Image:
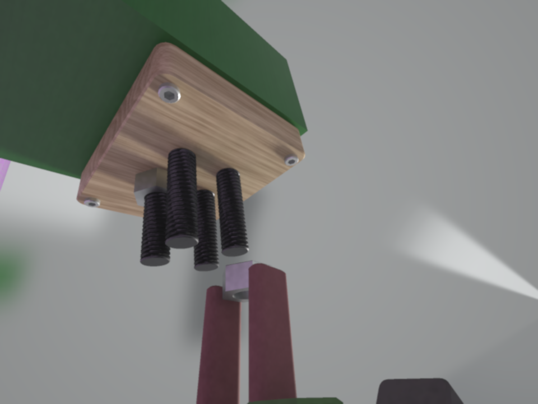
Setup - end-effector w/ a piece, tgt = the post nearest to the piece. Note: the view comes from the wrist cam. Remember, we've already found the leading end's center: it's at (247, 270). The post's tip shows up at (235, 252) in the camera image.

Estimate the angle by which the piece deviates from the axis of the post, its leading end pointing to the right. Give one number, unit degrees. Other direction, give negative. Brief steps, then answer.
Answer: Leading end at (247, 270)
10 mm back along its center line: (248, 299)
If it were straight, that would be at (250, 300)
The difference has a component of 2.1 px to the left
At about 3.08 px/mm, that's 2.1 / 3.08 = 0.7 mm
Its back end leans asin(0.7 / 10) = 4° that way, so its leading end points to the right
Answer: +4
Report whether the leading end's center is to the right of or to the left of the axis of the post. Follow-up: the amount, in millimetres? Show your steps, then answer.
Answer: Leading end at (247, 270), post at (235, 252)
Gap along the axis ≈ 6.8 mm
Pushed straight on, it lands at (245, 251)
Its miss has a component of 9.7 px to the right
Scale that way ≈ 2.83 px/mm
Offset = 9.7 / 2.83 = 3.4 mm
Answer: Right, 3.4 mm
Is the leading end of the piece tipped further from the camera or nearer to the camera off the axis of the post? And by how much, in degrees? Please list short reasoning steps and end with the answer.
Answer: Leading end at (247, 270)
10 mm back along its center line: (248, 299)
If it were straight, that would be at (250, 300)
The difference has a component of 0.4 px nearer to the camera
At about 0.57 px/mm, that's 0.4 / 0.57 = 0.7 mm
Its back end leans asin(0.7 / 10) = 4° that way, so its leading end points further from the camera
Answer: Further, 4°
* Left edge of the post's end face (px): (221, 254)
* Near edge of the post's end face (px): (234, 247)
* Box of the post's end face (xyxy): [221, 247, 248, 257]
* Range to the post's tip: 9.8 cm
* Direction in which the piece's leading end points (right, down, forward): [-0.08, -0.84, 0.54]
